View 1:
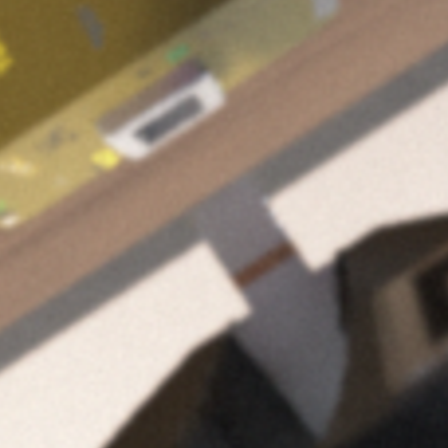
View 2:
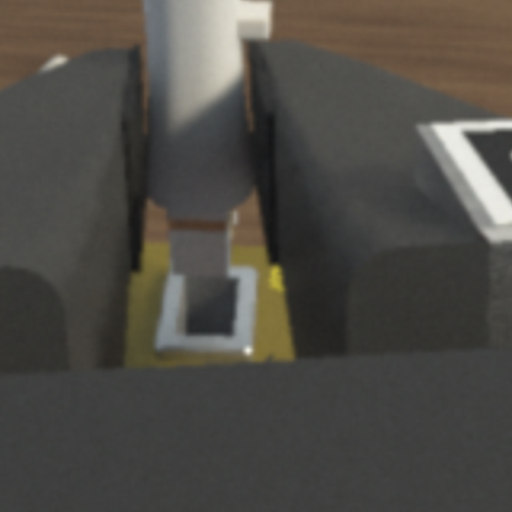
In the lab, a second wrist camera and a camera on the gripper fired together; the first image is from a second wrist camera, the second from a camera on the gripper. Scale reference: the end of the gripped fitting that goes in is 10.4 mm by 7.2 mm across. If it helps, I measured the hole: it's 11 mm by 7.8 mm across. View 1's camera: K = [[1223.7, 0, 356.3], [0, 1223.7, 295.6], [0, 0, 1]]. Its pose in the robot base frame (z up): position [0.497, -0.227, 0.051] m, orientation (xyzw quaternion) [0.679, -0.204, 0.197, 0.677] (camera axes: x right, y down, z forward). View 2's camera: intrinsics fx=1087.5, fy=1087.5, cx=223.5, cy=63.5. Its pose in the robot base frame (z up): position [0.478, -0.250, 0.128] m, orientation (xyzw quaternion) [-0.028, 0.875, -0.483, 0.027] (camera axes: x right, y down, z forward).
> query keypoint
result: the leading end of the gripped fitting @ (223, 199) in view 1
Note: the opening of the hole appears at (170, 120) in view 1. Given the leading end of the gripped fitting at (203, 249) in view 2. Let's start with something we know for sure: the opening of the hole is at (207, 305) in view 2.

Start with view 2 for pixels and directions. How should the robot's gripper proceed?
It's lined up and straight, so guide it straight in.

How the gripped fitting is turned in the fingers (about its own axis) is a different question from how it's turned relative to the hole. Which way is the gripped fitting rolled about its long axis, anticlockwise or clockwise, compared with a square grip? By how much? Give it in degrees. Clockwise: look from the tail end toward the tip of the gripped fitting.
7° clockwise
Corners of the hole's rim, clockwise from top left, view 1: (128, 134), (193, 91), (208, 108), (148, 147)
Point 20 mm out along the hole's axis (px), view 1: (274, 281)
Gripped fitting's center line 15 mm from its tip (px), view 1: (301, 319)
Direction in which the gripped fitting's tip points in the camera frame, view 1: [-0.55, -0.84, 0.01]
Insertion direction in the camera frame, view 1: [-0.54, -0.84, 0.01]
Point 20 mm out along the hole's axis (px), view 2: (203, 186)
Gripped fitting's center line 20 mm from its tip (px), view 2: (197, 120)
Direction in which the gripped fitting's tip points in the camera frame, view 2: [0.03, 0.85, 0.53]
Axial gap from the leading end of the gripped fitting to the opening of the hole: 0.0100 m
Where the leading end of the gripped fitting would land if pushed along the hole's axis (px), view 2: (206, 306)
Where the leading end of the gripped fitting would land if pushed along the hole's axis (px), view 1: (171, 119)
